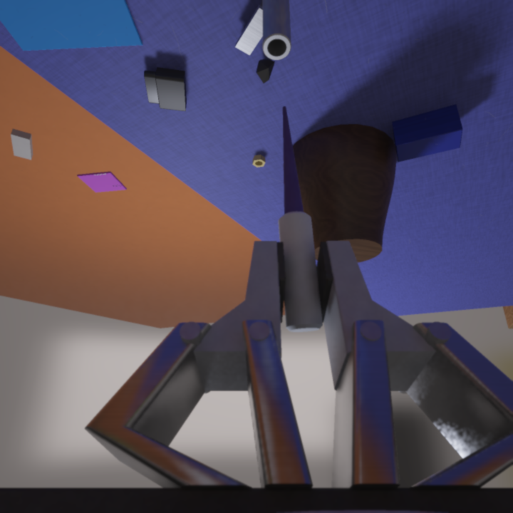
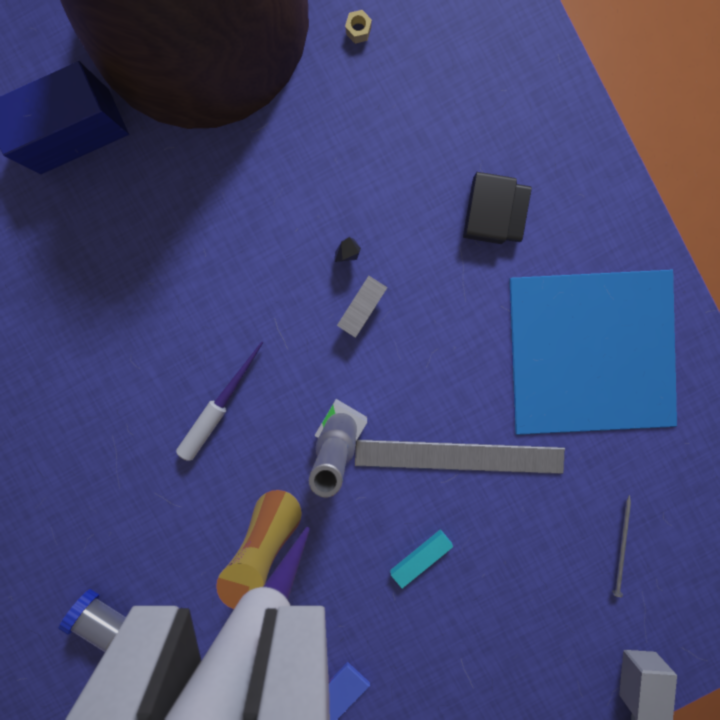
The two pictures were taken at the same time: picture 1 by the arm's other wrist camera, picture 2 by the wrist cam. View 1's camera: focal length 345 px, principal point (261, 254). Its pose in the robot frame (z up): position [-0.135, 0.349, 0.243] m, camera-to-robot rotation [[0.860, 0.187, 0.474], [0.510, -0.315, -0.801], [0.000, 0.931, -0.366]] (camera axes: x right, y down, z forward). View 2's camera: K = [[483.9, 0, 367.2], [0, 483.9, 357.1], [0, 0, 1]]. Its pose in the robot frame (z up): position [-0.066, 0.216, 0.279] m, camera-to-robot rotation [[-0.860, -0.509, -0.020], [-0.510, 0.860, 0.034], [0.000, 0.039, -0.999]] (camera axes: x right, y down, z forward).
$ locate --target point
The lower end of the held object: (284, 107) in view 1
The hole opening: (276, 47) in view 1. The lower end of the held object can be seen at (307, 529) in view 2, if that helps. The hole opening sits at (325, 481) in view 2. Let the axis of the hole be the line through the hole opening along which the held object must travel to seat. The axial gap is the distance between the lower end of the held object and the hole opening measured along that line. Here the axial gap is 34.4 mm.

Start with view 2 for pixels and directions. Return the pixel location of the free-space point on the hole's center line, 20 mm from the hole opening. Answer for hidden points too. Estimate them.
(319, 500)

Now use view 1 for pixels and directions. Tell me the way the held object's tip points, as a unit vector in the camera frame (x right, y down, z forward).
[-0.05, -0.94, 0.33]

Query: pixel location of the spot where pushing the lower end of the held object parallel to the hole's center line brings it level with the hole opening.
(282, 40)

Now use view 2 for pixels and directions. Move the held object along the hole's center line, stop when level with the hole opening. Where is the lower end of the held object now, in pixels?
(319, 490)

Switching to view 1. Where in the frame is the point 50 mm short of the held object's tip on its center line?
(296, 235)

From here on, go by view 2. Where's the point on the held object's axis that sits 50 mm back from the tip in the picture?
(255, 632)

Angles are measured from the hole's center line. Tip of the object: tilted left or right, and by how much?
Right by 4°

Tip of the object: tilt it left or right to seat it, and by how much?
Left by 4°

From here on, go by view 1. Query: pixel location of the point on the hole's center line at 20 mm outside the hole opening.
(277, 84)

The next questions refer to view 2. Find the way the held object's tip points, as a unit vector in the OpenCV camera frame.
[0.05, 0.00, 1.00]

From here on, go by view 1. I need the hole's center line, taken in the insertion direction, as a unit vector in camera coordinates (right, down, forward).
[0.00, -0.93, 0.37]

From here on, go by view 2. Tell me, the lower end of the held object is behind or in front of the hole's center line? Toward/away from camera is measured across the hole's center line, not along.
Behind

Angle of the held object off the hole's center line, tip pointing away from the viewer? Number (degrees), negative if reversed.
1

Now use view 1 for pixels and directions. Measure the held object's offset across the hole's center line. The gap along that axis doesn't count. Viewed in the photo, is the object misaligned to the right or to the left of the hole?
Right

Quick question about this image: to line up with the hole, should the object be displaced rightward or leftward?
It should be displaced leftward.
